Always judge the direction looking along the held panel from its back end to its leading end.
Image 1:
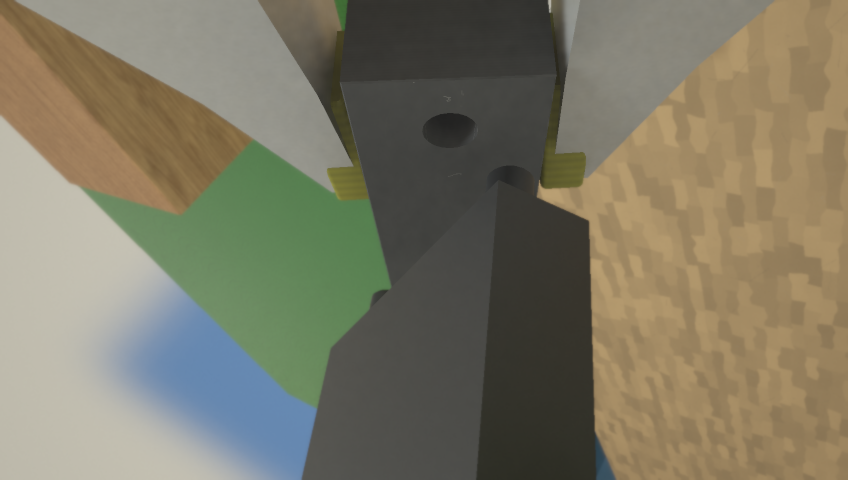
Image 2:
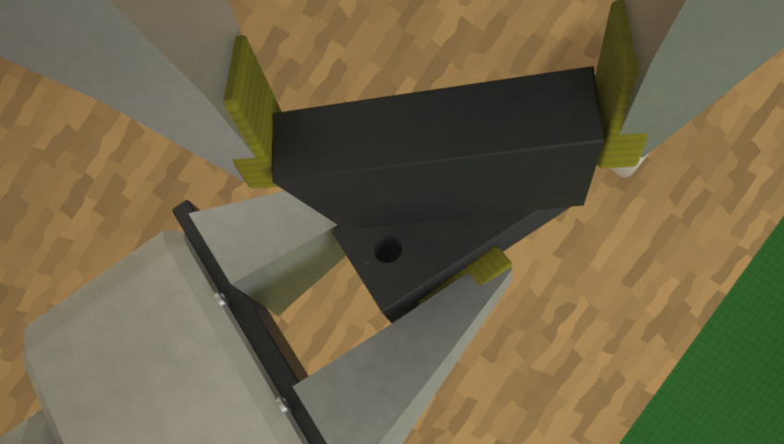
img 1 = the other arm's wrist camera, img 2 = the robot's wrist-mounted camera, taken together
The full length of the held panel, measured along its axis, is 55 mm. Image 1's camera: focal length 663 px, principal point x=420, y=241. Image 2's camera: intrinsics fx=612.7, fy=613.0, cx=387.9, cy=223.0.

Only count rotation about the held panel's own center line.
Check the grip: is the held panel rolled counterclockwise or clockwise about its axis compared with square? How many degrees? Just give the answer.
2° counterclockwise
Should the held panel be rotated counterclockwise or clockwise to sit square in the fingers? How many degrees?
2° clockwise
